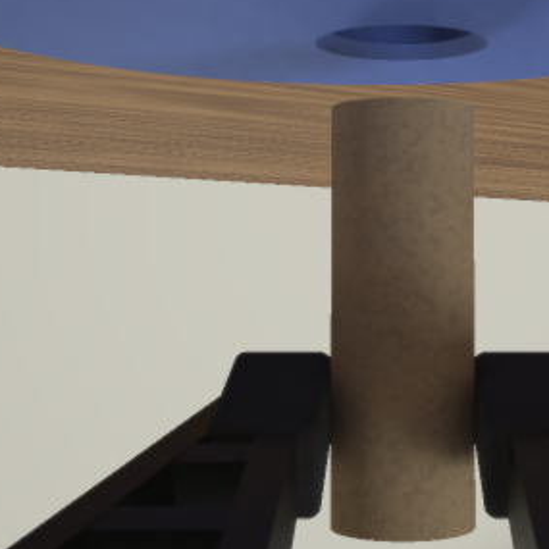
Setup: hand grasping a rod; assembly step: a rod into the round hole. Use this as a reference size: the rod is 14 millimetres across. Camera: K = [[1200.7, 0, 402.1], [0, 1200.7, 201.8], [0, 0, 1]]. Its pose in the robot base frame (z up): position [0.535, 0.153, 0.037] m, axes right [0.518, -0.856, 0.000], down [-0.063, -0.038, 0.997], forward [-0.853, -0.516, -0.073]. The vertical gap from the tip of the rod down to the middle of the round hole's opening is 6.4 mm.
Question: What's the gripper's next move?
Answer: It's lined up and straight, so slide it straight in.
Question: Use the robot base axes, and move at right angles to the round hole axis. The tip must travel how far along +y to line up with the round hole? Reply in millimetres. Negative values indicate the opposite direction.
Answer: 0.1
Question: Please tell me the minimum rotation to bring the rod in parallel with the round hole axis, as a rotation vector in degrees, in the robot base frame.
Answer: [0, 0, 0]
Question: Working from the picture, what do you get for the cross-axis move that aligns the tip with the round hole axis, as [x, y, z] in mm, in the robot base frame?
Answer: [-0.1, 0.1, 0.0]
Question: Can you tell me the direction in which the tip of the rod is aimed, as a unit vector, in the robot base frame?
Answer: [0.00, 0.00, -1.00]
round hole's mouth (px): [401, 43]
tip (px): [402, 108]
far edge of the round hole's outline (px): [401, 57]
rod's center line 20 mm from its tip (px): [402, 312]
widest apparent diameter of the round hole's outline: 143 px
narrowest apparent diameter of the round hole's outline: 29 px
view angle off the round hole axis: 78°
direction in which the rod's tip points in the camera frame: [0.00, -1.00, 0.07]
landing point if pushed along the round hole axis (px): [402, 43]
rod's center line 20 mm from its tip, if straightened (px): [402, 312]
